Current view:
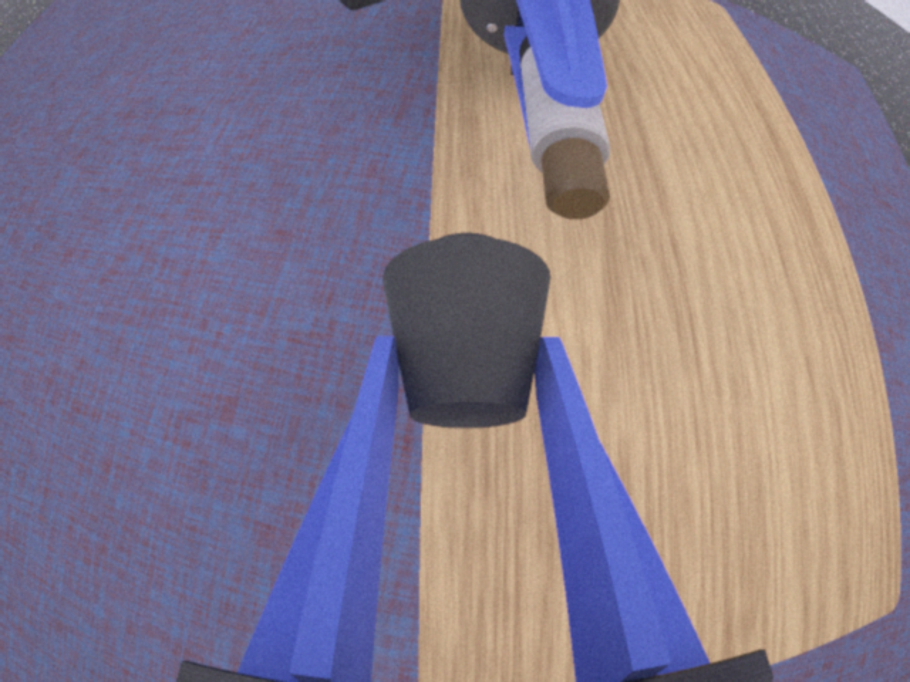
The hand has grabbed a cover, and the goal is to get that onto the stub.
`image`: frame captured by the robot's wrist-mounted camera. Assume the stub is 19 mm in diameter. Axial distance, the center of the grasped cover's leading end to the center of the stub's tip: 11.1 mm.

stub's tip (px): (578, 204)
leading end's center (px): (466, 257)
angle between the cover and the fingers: 32 degrees
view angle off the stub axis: 53 degrees
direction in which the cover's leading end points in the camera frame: [0.00, -0.93, 0.38]
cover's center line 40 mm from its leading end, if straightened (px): (463, 390)
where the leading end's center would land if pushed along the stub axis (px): (466, 227)
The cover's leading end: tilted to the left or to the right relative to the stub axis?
left
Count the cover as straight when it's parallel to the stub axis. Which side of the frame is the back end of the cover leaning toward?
Right
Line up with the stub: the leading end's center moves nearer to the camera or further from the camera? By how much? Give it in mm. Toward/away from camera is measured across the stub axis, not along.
nearer, 9 mm
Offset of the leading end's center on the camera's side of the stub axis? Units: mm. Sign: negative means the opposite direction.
-9
